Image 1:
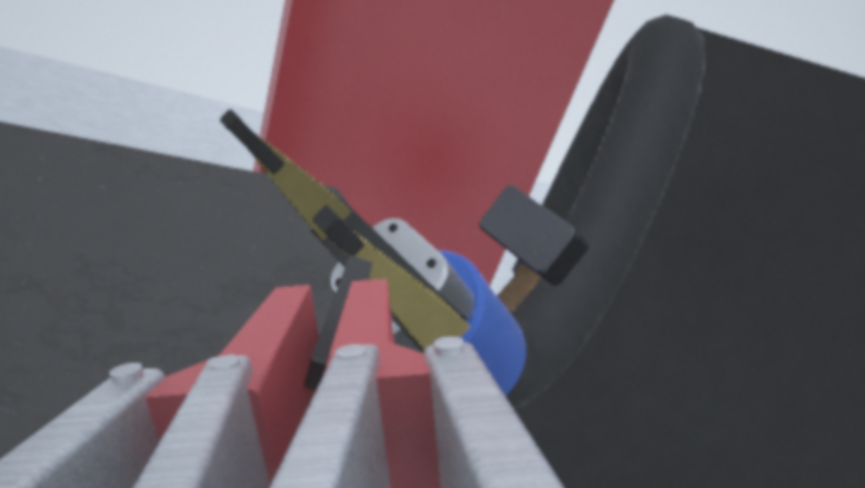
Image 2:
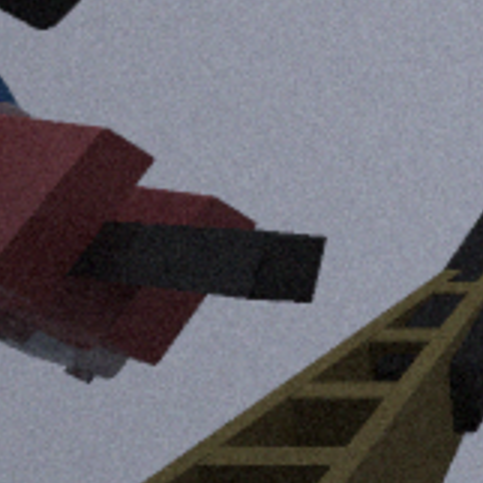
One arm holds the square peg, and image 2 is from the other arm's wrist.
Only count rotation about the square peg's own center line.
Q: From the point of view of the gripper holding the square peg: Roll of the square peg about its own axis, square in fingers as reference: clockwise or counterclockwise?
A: Clockwise
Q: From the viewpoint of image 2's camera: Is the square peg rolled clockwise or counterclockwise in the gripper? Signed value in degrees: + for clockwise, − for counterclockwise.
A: -24
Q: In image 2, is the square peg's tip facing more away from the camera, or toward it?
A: Toward
